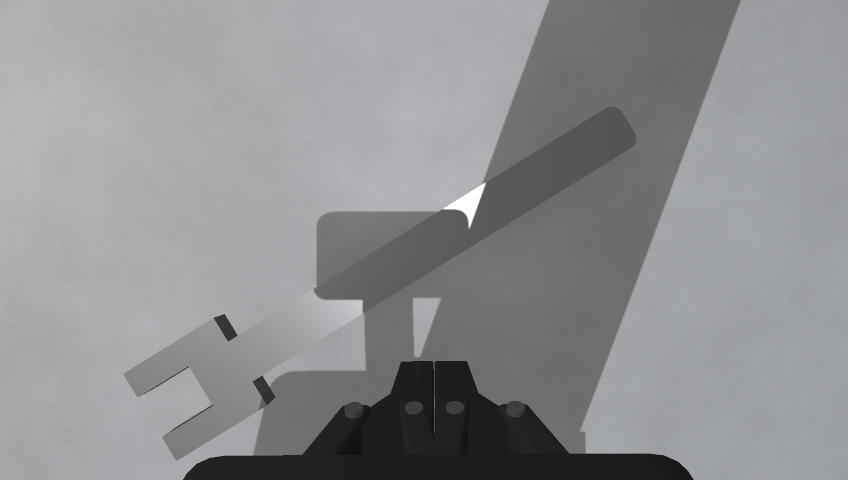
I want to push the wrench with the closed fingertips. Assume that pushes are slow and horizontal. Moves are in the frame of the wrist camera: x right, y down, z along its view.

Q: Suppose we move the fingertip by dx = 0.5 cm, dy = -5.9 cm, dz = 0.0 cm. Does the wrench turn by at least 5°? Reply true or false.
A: true

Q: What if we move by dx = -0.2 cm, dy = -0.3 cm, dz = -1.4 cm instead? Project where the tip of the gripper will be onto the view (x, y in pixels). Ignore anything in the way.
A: (427, 389)
